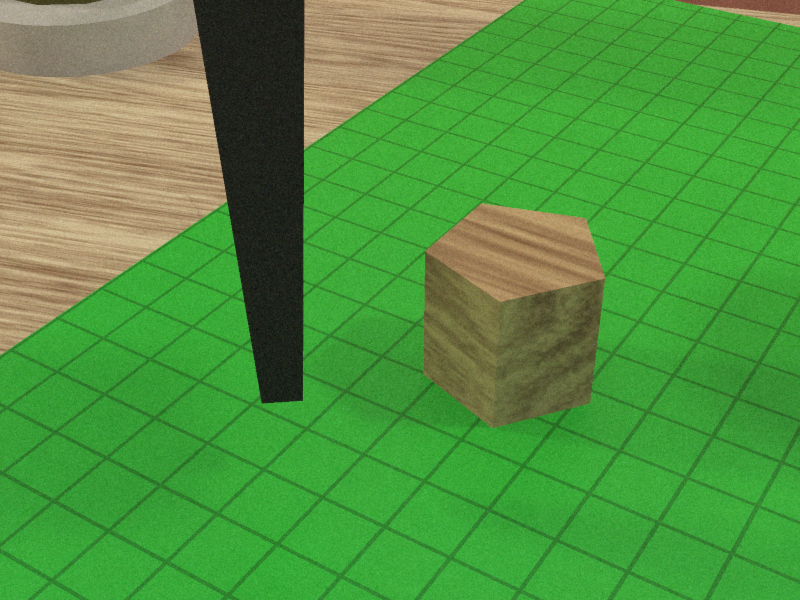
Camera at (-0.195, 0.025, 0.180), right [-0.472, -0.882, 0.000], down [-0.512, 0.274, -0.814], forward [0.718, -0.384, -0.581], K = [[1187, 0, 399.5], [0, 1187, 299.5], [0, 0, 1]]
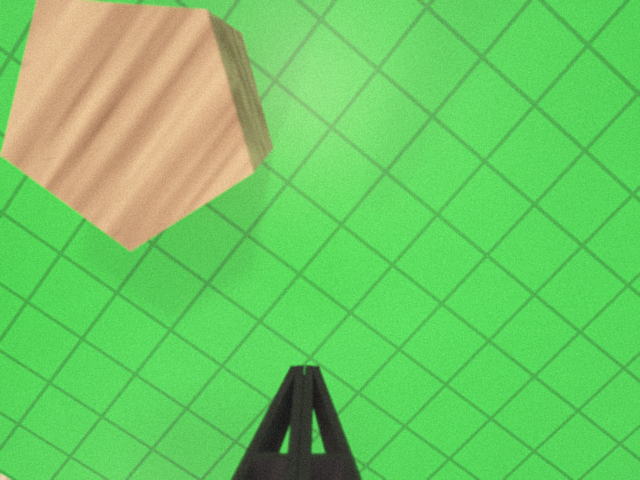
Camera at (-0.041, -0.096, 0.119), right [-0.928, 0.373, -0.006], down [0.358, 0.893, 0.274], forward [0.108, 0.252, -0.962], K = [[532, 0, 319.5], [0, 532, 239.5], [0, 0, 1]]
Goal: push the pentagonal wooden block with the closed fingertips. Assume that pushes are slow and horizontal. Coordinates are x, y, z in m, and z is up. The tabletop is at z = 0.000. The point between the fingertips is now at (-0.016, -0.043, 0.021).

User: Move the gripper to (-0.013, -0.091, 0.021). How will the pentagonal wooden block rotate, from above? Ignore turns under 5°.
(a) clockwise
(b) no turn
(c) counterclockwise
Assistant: b

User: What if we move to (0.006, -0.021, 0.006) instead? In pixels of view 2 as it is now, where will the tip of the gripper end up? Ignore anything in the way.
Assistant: (260, 449)

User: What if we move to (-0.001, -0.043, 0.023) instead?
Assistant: (237, 413)
